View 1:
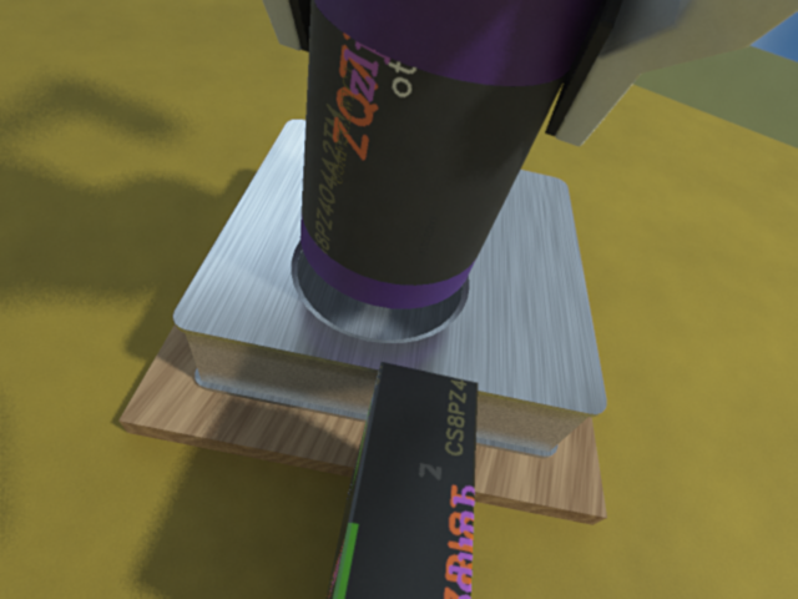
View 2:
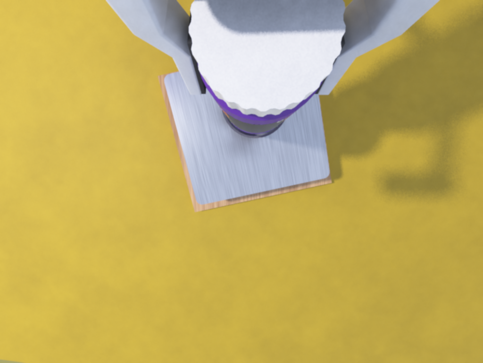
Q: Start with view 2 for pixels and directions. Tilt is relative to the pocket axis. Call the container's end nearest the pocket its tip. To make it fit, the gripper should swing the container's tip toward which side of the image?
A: Left

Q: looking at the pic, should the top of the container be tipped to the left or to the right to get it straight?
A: right
